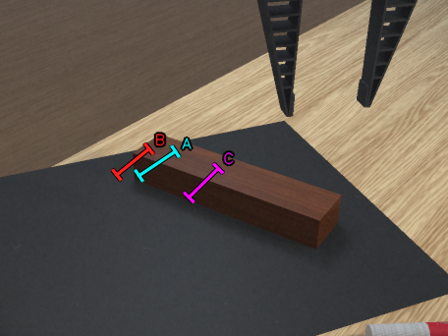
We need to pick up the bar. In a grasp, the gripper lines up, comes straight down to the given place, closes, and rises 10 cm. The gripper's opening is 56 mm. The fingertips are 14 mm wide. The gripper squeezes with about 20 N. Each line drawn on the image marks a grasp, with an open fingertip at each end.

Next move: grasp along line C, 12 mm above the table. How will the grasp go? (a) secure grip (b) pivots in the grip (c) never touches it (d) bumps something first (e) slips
a
